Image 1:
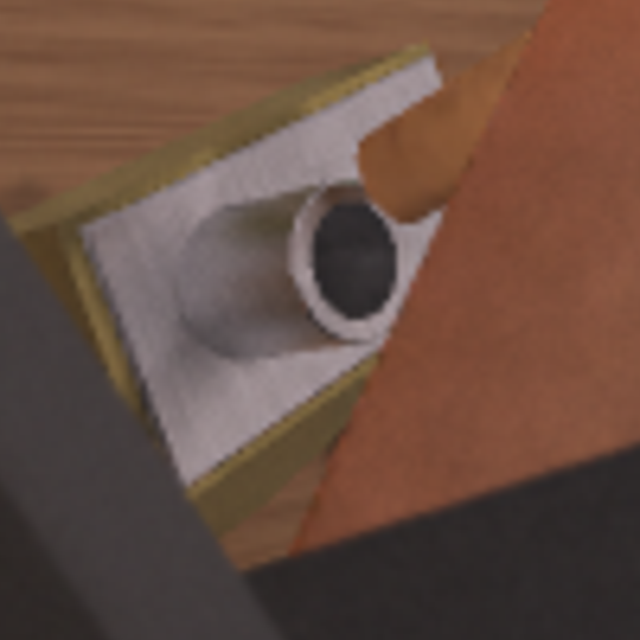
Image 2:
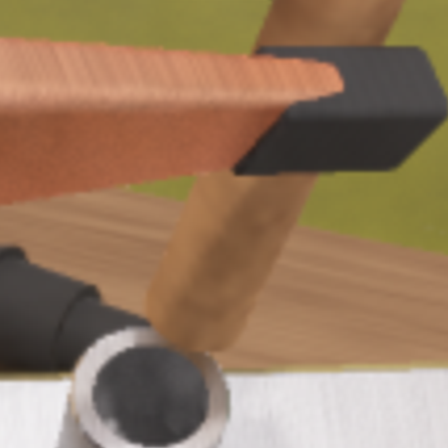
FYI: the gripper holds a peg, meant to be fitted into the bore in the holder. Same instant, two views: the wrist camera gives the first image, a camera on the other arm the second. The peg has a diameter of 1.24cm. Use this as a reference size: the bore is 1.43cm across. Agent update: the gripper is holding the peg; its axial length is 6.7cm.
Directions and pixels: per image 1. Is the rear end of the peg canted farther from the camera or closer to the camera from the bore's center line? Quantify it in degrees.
8° farther

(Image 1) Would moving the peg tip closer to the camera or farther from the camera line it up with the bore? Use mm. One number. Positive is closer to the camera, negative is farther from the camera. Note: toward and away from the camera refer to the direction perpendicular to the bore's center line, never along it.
3.1

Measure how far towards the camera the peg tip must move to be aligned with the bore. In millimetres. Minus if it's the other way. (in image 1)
3.1

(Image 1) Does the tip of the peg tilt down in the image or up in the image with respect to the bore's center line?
down
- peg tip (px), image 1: (393, 177)
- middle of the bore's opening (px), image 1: (355, 259)
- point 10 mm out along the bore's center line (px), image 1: (414, 248)
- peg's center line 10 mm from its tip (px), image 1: (453, 140)
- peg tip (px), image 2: (193, 315)
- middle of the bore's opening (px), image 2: (151, 396)
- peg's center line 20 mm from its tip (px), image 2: (251, 188)
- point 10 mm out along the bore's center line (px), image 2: (163, 353)
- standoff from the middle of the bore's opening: 5.8 mm
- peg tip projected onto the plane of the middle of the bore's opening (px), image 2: (185, 340)
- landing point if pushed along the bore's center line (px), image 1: (360, 185)
